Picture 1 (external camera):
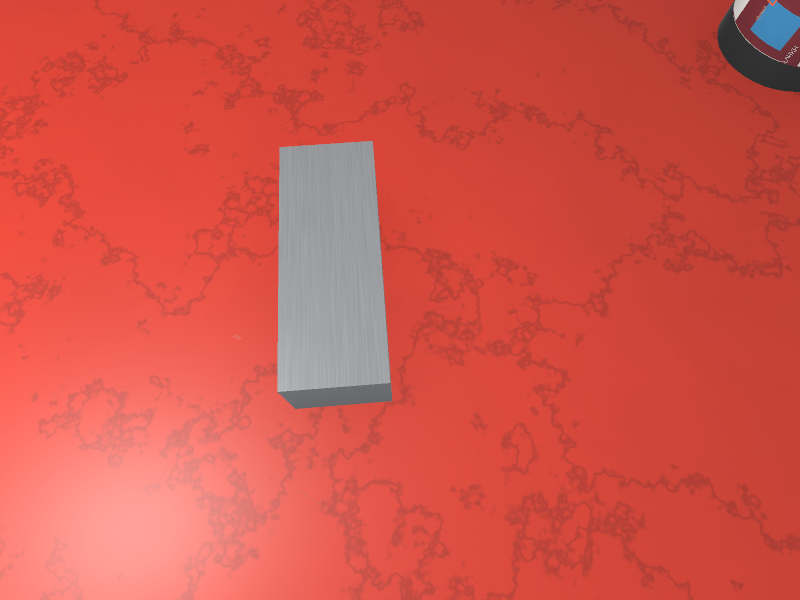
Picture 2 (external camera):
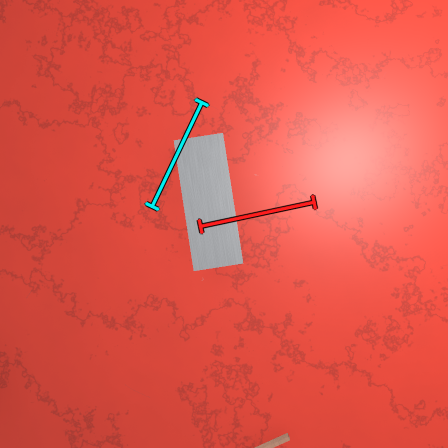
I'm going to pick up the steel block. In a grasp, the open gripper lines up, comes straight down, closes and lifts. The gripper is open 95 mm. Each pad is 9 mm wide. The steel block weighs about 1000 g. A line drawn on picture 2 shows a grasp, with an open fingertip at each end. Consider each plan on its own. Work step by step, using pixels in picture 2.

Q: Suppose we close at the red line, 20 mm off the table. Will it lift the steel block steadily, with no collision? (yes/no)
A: Open fingertips: (200, 226) and (314, 202)
Way in: a finger hits the steel block at (199, 231).
Answer: no

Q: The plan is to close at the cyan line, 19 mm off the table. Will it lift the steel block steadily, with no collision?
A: Open fingertips: (152, 206) and (201, 102)
Way in: clear.
The fingers overlap it by 14 mm from their tips.
They meet a corner or a slope.
That's too steep for friction to hold.
Answer: No
